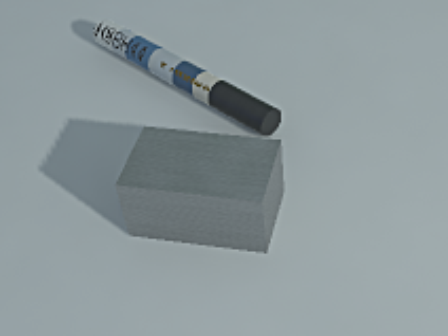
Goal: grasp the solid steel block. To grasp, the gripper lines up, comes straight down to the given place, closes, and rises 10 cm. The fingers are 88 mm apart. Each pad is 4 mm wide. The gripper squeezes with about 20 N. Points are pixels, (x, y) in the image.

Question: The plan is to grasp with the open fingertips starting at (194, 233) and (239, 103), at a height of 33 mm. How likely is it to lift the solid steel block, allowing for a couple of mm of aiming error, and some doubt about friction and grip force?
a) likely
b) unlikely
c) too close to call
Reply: c
